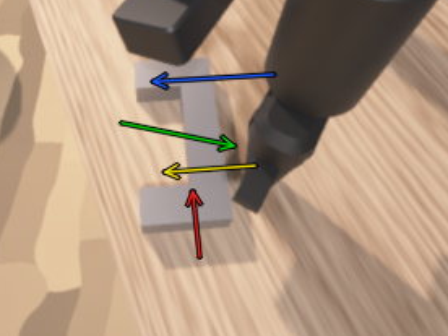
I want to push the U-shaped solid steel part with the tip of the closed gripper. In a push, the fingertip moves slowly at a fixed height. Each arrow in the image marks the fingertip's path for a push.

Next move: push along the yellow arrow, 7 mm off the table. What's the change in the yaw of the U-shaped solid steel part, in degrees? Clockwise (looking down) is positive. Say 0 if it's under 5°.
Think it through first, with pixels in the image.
The push goes from [255, 165] to [165, 172].
In the image, it goes mostly left.
The center of mass is at [187, 137].
The push's line passes below the center of mass.
Pushing left, below the center of mass, turns it clockwise.
Answer: 36
